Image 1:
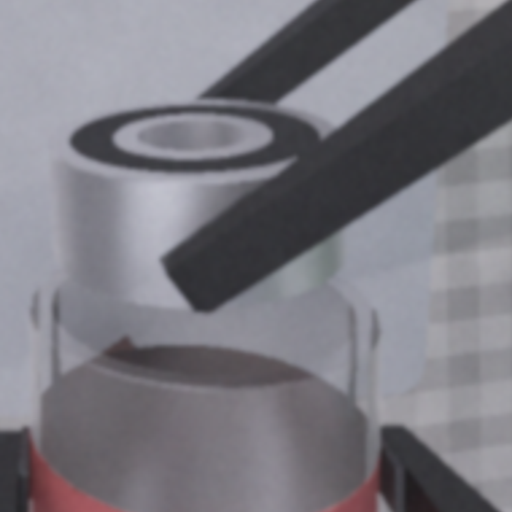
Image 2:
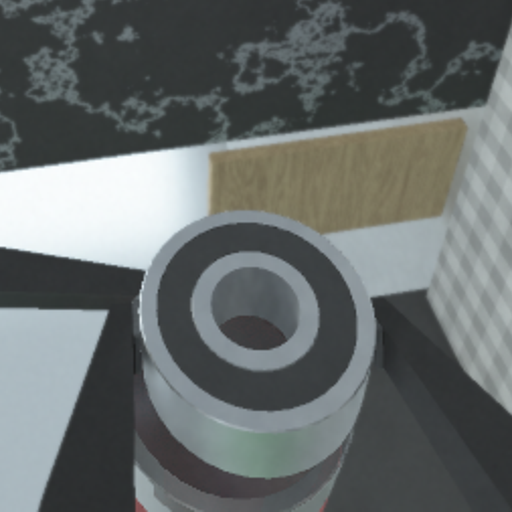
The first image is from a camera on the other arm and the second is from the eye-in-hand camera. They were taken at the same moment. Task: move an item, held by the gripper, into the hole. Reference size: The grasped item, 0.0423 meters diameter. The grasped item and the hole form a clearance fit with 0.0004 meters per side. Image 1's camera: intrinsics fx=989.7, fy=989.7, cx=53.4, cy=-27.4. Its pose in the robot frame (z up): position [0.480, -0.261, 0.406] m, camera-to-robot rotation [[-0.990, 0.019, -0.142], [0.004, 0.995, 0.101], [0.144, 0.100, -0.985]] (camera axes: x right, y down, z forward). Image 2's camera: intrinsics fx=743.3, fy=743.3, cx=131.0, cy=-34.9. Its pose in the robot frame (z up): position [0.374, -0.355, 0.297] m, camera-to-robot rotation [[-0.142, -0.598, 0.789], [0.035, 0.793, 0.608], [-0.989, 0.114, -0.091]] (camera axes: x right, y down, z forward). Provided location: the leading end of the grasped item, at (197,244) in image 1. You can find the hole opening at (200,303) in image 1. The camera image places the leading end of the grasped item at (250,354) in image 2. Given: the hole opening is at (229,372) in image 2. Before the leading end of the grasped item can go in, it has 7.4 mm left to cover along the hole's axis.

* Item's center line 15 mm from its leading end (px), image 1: (192,144)
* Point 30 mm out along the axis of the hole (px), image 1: (201,97)
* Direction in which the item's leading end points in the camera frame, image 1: [0.06, 0.99, 0.11]
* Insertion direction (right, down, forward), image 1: [0.01, 1.00, 0.08]
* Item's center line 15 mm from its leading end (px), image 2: (254,311)
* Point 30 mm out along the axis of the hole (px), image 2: (240,293)
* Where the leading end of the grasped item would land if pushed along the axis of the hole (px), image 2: (247,372)
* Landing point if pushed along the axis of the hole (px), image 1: (196,293)
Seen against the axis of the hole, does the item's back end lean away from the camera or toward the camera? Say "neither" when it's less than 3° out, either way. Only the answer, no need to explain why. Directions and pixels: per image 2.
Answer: neither
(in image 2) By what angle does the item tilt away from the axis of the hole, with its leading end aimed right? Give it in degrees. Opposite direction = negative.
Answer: 2.3
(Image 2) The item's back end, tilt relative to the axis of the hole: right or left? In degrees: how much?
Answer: Left, 2.3°
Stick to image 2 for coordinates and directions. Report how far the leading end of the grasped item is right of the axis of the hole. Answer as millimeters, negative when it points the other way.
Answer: 3.5
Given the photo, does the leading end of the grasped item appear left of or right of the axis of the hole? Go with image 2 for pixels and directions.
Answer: Right
